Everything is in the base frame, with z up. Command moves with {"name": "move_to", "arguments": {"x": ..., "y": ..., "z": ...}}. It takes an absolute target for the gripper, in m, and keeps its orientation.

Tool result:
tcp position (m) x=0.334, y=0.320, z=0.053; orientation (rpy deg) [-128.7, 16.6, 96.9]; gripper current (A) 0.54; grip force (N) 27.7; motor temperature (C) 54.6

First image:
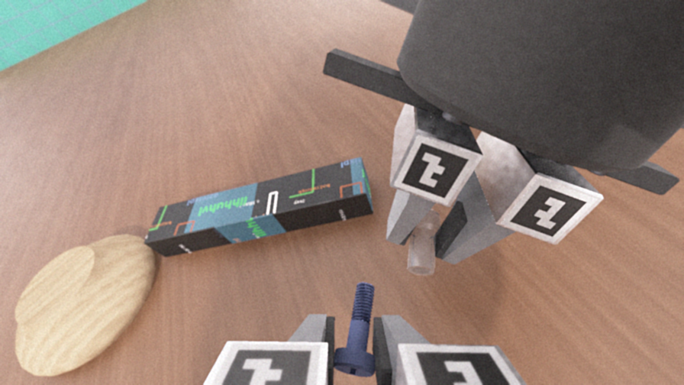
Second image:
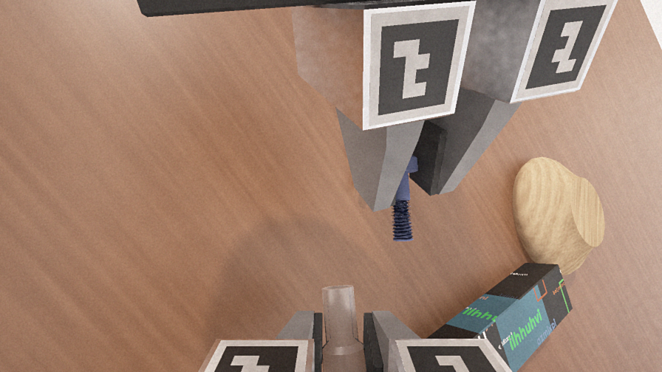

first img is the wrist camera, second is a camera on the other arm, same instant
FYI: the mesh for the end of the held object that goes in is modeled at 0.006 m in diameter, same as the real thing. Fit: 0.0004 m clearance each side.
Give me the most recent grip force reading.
27.7 N
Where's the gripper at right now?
x=0.334, y=0.320, z=0.053
